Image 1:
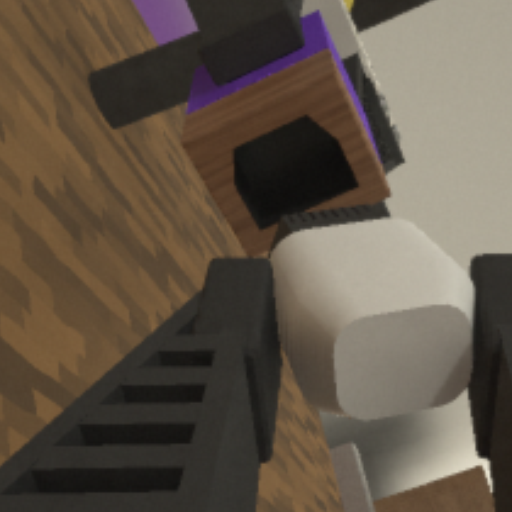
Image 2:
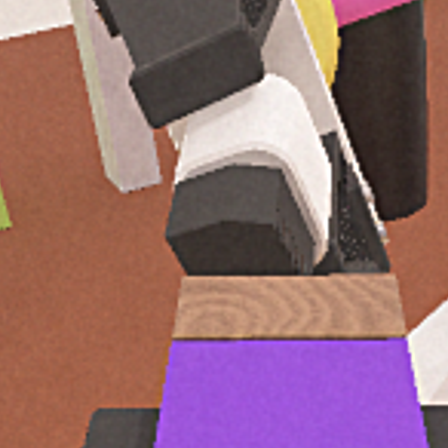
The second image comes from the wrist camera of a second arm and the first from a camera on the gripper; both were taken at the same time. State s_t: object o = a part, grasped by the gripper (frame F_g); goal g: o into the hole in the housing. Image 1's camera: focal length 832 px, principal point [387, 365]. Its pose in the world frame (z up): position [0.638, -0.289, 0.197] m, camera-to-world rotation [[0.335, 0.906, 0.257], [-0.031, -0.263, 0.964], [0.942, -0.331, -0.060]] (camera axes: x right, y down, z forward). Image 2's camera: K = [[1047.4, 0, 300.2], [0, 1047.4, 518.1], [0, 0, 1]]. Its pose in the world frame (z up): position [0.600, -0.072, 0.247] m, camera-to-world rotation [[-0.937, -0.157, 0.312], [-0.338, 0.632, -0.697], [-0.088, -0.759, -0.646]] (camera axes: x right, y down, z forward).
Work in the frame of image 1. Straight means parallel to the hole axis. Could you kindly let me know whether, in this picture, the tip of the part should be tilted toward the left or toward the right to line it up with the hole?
The tip should be tilted toward the right.
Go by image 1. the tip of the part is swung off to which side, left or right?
left
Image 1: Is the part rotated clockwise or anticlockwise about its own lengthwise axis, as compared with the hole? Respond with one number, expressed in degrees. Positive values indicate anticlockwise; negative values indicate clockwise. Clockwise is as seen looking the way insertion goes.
-21
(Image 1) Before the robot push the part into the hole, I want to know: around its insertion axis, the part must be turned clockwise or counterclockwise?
Counterclockwise
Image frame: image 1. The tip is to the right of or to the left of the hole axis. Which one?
Right
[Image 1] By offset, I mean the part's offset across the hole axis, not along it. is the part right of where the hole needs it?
yes
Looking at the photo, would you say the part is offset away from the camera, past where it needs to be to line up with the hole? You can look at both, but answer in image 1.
Yes
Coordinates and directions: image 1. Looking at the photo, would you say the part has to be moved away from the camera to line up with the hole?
No
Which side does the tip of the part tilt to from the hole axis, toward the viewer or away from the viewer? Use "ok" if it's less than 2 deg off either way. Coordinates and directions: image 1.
Away
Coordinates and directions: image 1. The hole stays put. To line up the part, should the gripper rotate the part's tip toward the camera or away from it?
Rotate the tip 8° toward the camera.
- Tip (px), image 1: [329, 256]
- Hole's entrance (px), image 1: [290, 171]
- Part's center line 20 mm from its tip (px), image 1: [368, 311]
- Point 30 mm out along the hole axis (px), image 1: [298, 265]
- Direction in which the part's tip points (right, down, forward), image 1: [-0.28, -0.43, 0.86]
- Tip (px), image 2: [243, 277]
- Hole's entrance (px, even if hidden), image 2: [290, 380]
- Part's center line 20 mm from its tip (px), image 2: [256, 182]
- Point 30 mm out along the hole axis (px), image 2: [288, 258]
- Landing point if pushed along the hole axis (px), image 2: [238, 362]
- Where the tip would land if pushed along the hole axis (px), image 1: [319, 195]
